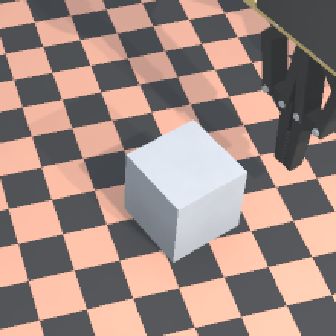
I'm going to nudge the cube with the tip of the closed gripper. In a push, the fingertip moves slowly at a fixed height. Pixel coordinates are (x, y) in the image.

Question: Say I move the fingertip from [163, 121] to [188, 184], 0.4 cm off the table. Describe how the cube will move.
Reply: It slides, and turns clockwise by about 40° (seen from above).
